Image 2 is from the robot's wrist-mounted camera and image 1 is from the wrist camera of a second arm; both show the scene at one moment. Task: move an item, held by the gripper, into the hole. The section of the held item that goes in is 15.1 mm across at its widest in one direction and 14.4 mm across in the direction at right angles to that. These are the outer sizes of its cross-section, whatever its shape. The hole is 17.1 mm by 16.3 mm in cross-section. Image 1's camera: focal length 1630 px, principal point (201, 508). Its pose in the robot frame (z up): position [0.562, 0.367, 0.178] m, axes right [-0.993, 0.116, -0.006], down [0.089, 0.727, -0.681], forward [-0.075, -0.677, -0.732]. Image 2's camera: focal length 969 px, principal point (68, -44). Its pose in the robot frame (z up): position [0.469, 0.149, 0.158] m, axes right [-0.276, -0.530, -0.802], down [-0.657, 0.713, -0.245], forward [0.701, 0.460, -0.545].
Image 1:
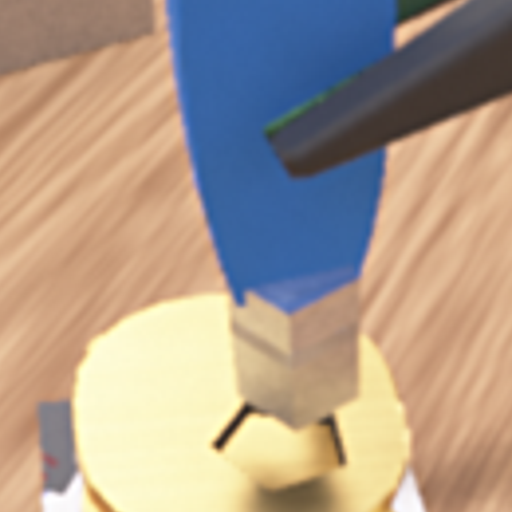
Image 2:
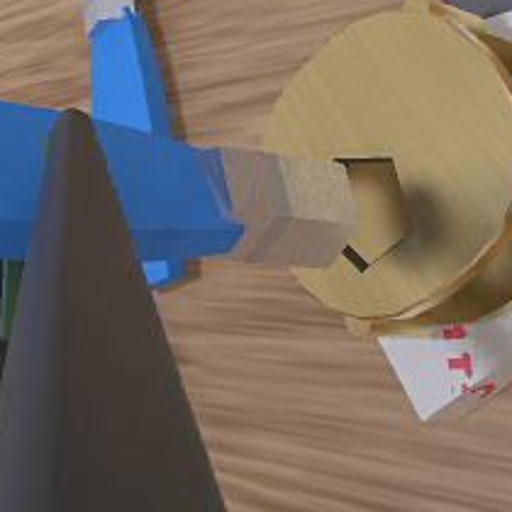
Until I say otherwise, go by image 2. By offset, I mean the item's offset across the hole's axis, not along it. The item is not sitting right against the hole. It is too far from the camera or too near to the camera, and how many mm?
Too near to the camera, by 1.2 mm.

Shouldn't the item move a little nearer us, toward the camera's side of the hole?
No

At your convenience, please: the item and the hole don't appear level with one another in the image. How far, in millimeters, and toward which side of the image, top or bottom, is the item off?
Toward the bottom, 1.4 mm

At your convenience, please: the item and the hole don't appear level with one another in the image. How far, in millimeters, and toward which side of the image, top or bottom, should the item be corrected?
Toward the top, 1.4 mm

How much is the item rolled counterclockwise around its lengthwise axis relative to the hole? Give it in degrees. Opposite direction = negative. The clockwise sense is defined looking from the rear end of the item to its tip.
6

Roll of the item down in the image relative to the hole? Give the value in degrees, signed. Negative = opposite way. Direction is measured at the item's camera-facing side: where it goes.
-6

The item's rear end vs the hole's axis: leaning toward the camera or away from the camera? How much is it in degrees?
10 degrees away

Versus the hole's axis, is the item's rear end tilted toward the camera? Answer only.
no

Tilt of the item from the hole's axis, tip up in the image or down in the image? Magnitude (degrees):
2 degrees up

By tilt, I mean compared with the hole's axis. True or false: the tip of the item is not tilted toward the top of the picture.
False
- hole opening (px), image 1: (281, 439)
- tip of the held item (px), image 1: (298, 384)
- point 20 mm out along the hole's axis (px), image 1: (287, 319)
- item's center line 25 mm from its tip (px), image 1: (292, 243)
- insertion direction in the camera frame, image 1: [0.01, 0.68, 0.73]
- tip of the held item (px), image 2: (327, 212)
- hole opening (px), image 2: (361, 208)
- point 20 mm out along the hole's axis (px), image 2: (271, 194)
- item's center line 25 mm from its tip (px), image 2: (182, 196)
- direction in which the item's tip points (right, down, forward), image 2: [0.89, 0.20, 0.41]
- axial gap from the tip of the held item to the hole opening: 9.4 mm
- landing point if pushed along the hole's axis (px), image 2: (367, 218)
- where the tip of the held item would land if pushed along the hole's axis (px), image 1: (296, 438)
